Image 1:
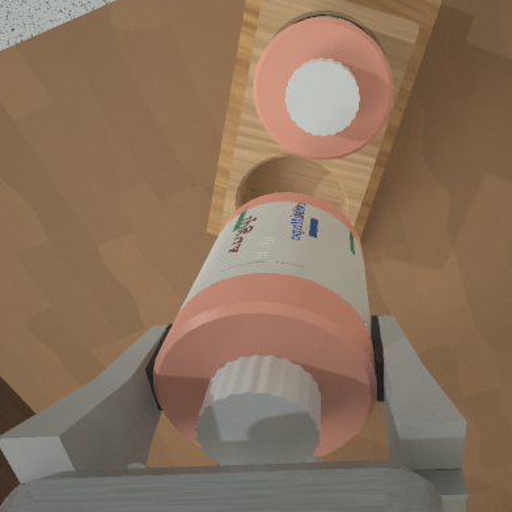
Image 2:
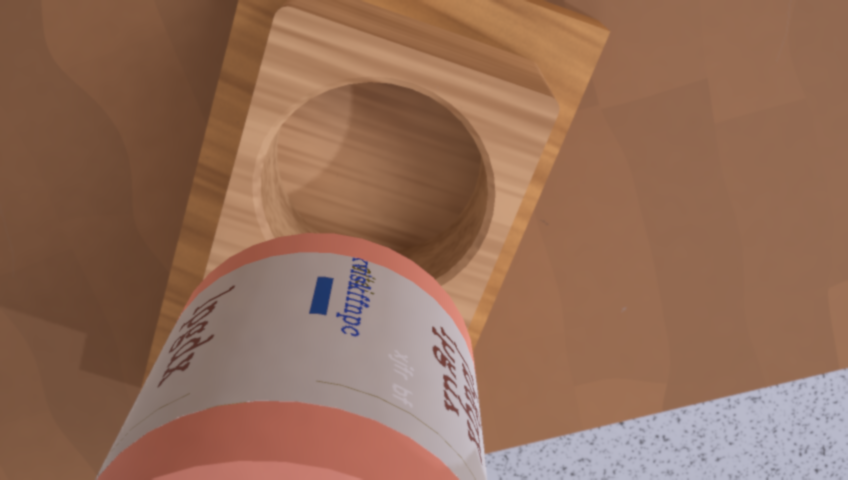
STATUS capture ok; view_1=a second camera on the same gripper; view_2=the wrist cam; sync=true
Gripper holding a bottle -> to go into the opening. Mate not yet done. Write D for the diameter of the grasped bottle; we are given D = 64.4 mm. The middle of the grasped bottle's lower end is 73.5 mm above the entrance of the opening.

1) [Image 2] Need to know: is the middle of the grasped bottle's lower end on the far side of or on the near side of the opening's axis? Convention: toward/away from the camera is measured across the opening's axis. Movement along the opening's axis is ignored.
far side
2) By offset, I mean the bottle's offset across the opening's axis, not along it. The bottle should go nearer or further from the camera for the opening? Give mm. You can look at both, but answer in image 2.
Nearer, 12 mm.
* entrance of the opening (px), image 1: (292,208)
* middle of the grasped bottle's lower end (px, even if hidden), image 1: (290,256)
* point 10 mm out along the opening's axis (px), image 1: (290,215)
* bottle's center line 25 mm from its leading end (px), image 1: (284,290)
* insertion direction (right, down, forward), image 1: [0.00, -0.41, 0.91]
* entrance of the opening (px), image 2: (374,196)
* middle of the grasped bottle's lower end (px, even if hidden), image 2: (324,365)
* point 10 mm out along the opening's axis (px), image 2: (372,209)
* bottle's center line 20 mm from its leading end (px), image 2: (314,420)
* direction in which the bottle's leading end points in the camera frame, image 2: [0.00, -0.41, 0.91]
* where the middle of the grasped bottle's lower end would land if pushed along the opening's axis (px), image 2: (349,231)
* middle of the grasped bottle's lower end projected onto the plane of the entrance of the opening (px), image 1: (302,191)
